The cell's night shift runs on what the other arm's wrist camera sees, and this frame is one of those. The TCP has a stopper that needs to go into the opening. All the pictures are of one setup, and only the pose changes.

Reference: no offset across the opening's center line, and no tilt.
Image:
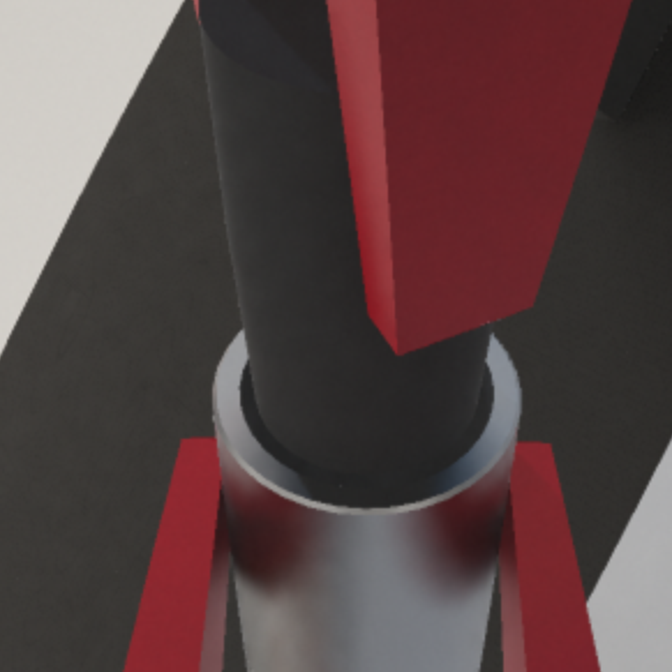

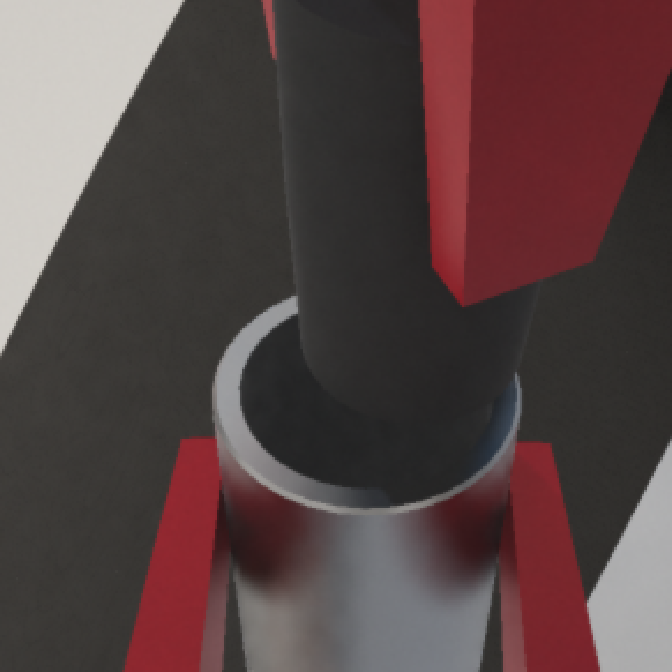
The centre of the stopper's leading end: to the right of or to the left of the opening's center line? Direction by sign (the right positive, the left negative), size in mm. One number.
3.9
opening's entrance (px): (366, 387)
